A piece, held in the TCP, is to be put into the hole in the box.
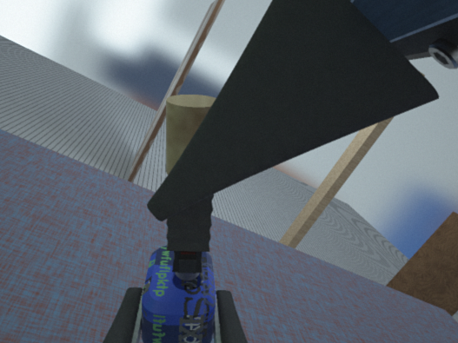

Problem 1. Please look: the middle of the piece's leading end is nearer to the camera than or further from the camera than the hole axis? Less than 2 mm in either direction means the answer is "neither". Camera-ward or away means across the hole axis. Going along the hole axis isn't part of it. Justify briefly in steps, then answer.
Leading end at (187, 270), hole at (187, 278)
Gap along the axis ≈ 1.8 mm
Pushed straight in, it lands at (186, 275)
Its miss has a component of 3.0 px further from the camera
Scale that way ≈ 2.21 px/mm
Offset = 3.0 / 2.21 = 1.4 mm
=> neither
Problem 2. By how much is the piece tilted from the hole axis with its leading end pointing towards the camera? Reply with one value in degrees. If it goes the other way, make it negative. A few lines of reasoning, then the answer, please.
Leading end at (187, 270)
50 mm back along its center line: (193, 123)
If it were straight, that would be at (196, 118)
The difference has a component of 3.9 px nearer to the camera
At about 0.66 px/mm, that's 3.9 / 0.66 = 5.9 mm
Its tail end leans asin(5.9 / 50) = 7° that way, so its leading end points further from the camera
=> -7
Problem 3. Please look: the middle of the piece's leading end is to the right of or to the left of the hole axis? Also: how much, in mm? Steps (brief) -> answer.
Leading end at (187, 270), hole at (187, 278)
Gap along the axis ≈ 1.8 mm
Pushed straight in, it lands at (186, 275)
Its miss has a component of 0.3 px to the left
Scale that way ≈ 3.09 px/mm
Offset = 0.3 / 3.09 = 0.1 mm
=> 0.1 mm left
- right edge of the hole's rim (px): (201, 279)
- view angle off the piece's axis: 44°
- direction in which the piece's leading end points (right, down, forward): [-0.05, 0.93, 0.37]
